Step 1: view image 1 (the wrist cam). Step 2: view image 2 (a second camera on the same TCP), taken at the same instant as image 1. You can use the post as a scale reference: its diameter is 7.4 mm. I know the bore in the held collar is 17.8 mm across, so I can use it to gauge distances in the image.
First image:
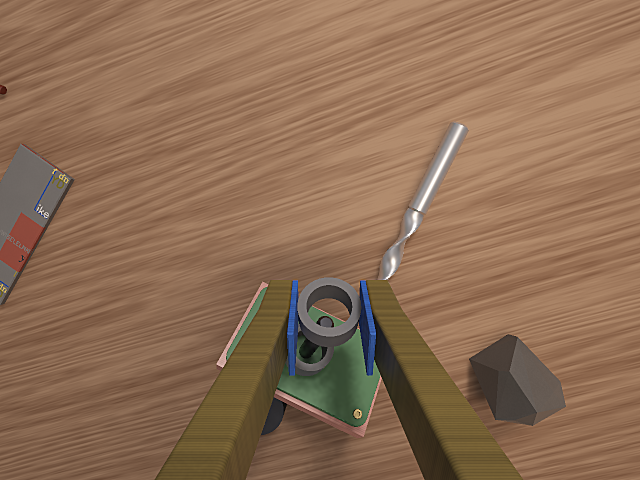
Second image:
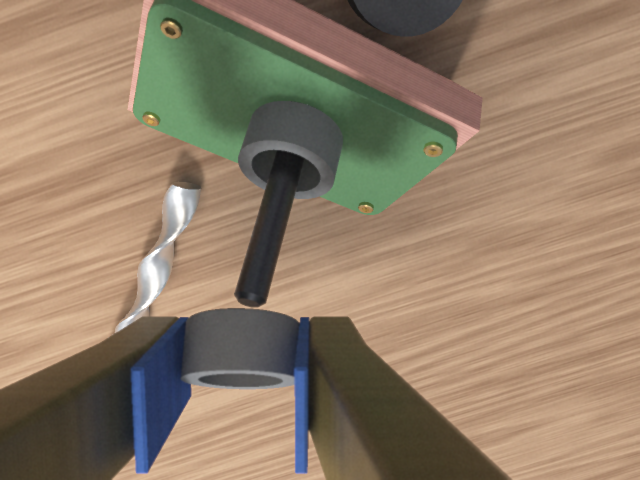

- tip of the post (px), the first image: x=326, y=323
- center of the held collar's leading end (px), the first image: x=328, y=318
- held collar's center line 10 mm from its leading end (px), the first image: x=329, y=308
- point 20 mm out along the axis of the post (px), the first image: x=338, y=306
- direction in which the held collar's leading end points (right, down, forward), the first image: [0.00, 0.55, 0.84]
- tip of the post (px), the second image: x=248, y=303
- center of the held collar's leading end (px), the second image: x=243, y=323
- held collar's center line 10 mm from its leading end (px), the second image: x=241, y=369
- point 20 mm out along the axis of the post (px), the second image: x=223, y=392
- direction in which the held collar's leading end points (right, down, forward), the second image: [0.00, -0.92, 0.39]
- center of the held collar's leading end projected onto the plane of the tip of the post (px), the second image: x=249, y=304
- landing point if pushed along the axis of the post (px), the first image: x=326, y=321
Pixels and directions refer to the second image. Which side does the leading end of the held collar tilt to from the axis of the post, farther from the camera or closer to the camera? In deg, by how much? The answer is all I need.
closer, 1 deg
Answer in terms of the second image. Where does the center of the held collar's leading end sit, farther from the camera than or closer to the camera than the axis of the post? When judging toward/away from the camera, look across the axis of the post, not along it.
farther
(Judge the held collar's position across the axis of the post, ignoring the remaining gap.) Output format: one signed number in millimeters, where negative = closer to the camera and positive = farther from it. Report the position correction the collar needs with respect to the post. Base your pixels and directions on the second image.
-0.8
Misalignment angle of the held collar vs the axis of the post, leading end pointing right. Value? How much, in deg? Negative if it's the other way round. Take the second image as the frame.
-12
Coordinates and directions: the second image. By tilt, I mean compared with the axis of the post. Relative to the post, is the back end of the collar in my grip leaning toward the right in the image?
Yes
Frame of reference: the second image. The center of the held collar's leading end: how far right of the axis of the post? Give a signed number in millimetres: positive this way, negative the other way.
0.2
